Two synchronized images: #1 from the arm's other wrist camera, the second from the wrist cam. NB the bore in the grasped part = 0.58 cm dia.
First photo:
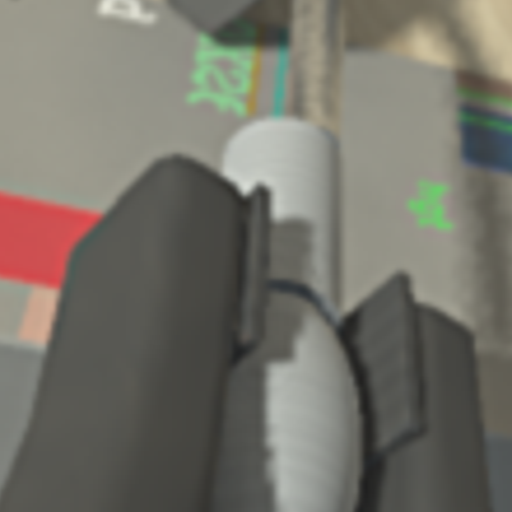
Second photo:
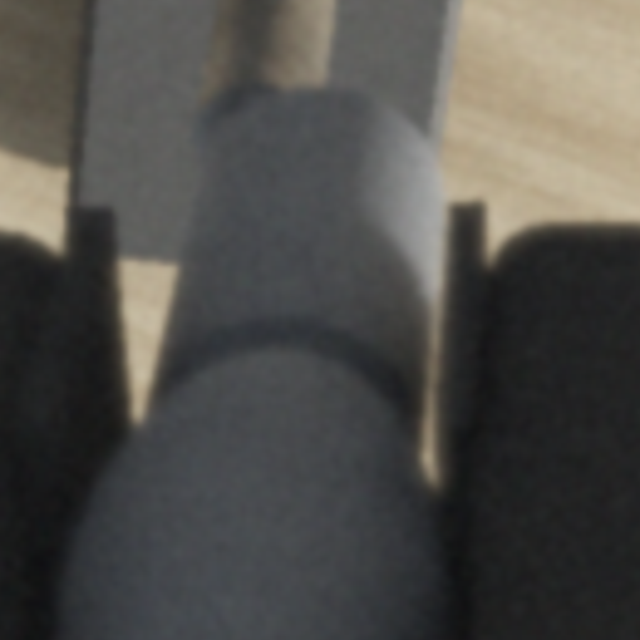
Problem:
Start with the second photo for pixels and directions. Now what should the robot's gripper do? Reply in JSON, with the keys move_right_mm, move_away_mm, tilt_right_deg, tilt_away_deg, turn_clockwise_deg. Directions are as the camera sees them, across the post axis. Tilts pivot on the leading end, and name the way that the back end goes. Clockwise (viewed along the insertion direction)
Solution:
{"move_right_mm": -3.0, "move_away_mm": 0.2, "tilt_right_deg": 1, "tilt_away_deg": 0, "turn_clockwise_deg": 0}
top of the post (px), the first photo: (310, 149)
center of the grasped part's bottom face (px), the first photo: (282, 163)
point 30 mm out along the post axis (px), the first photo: (294, 406)
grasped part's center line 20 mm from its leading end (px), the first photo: (273, 334)
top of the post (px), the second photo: (256, 138)
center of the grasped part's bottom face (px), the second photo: (322, 193)
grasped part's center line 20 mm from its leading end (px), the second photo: (282, 449)
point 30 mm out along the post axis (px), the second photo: (198, 525)
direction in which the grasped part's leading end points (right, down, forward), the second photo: [-0.05, -0.47, 0.88]
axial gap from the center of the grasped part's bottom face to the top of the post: 0.5 cm
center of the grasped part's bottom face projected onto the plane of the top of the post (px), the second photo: (327, 142)
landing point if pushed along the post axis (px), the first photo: (285, 130)
